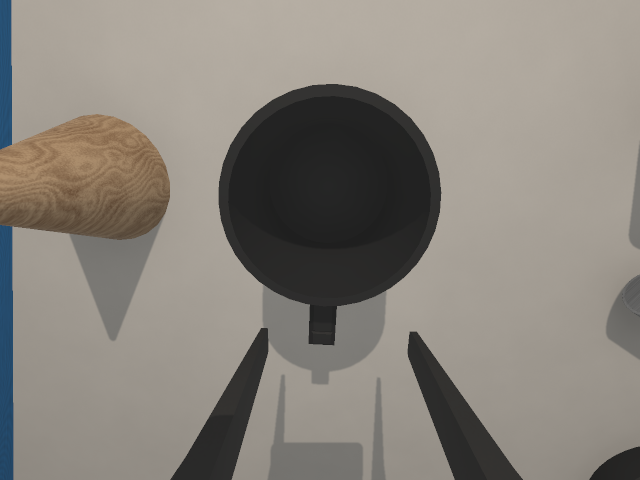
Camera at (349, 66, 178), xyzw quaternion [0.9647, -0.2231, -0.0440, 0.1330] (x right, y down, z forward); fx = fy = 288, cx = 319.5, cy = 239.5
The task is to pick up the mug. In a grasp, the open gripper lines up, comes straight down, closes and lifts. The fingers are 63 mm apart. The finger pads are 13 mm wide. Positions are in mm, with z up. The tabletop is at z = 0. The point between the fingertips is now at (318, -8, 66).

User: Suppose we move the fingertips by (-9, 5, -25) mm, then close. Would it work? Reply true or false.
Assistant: true

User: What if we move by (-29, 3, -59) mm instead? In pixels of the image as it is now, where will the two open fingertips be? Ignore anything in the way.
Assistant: (245, 297) and (340, 299)

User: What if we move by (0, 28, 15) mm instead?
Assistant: (225, 305) and (391, 308)

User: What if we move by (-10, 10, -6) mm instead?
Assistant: (241, 320) and (376, 324)

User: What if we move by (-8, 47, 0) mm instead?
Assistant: (197, 256) and (348, 259)

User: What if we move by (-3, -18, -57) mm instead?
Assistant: (294, 310) and (390, 312)

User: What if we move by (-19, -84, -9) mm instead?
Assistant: (313, 459) and (427, 463)
